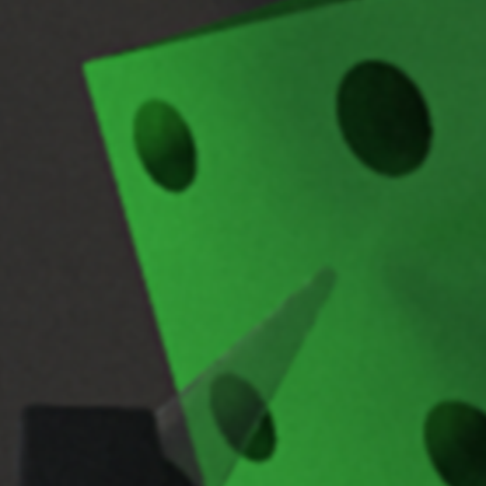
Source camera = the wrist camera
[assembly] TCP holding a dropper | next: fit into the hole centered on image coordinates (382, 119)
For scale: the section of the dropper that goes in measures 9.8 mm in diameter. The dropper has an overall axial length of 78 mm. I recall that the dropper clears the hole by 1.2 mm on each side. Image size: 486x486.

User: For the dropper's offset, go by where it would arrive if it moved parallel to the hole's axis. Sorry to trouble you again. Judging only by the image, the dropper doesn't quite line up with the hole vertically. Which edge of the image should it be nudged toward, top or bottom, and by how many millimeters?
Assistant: Top, 12.0 mm
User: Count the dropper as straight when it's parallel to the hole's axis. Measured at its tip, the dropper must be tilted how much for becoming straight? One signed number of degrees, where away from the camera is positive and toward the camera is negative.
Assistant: -13°
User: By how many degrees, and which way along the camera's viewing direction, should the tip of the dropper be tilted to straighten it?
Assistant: 13° toward the camera
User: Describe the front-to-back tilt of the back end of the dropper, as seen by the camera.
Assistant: Leaning toward the camera
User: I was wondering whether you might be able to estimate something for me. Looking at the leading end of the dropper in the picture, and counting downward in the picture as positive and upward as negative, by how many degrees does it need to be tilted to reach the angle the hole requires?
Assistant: +15°
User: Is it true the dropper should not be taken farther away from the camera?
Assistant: Yes
